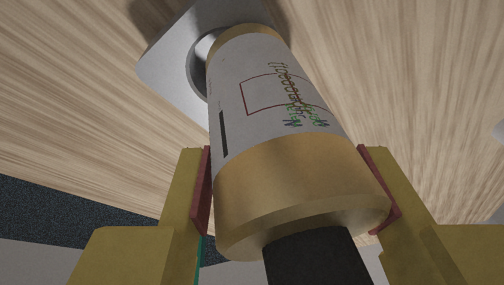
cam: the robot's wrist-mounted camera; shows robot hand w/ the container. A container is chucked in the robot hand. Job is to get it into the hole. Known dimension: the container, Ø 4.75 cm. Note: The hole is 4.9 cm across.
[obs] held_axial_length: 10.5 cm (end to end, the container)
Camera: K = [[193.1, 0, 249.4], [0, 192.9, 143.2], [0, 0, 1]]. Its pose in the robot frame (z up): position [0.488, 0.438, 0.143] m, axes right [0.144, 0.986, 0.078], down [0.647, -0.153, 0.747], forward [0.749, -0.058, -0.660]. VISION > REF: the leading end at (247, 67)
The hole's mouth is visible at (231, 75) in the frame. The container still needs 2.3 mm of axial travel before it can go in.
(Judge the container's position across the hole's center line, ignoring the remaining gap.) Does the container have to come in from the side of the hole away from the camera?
No
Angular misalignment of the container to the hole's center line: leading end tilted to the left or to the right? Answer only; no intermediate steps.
left
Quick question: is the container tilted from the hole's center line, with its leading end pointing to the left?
yes
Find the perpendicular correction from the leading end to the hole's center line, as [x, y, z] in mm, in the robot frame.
[4.1, -10.6, 0.0]
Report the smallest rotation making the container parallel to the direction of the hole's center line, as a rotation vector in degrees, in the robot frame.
[5, -3, 0]
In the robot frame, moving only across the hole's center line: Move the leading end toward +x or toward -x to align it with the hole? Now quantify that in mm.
4.1 mm +x
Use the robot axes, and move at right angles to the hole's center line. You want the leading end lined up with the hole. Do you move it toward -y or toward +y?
-y
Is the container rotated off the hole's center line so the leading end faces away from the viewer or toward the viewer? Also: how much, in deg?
2 degrees toward
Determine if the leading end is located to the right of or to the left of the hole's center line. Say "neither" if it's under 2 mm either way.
right
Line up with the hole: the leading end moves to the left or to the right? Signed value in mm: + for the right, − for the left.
-10.1
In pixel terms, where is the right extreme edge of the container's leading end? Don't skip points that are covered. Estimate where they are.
(284, 63)
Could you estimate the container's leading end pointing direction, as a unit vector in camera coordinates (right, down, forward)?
[-0.17, -0.76, 0.63]
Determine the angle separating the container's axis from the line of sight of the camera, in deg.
30
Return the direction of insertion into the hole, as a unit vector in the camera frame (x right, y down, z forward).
[-0.08, -0.75, 0.66]
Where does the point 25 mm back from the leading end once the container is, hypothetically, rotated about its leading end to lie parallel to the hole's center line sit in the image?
(251, 92)
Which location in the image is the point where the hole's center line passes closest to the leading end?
(231, 77)
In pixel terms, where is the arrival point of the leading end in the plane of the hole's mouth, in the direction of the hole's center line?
(247, 65)
